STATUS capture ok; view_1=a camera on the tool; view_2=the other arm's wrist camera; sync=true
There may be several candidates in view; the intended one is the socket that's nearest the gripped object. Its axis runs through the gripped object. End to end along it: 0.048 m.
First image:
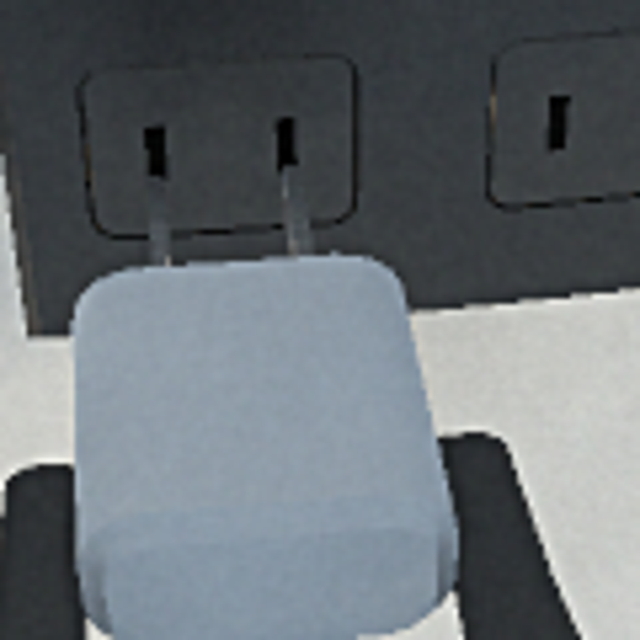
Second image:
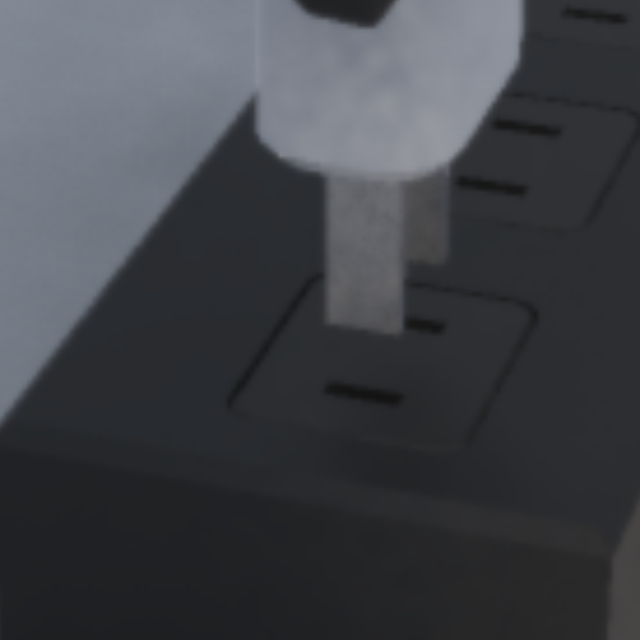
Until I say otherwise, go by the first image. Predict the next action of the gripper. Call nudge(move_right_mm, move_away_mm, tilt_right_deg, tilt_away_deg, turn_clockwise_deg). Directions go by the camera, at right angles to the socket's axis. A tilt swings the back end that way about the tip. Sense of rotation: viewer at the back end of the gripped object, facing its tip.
nudge(0.2, -0.1, 0, 0, 0)
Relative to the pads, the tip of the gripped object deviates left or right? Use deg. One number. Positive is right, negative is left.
0
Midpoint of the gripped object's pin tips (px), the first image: [224, 194]
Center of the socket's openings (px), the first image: [221, 150]
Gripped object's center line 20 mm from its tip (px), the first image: [241, 340]
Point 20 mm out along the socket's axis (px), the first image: [236, 288]
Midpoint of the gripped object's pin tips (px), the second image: [387, 293]
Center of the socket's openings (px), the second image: [385, 357]
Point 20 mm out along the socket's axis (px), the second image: [388, 153]
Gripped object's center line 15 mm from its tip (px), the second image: [390, 138]
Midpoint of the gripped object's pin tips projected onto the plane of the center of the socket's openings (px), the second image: [386, 359]
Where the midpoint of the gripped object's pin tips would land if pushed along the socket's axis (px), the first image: [219, 151]
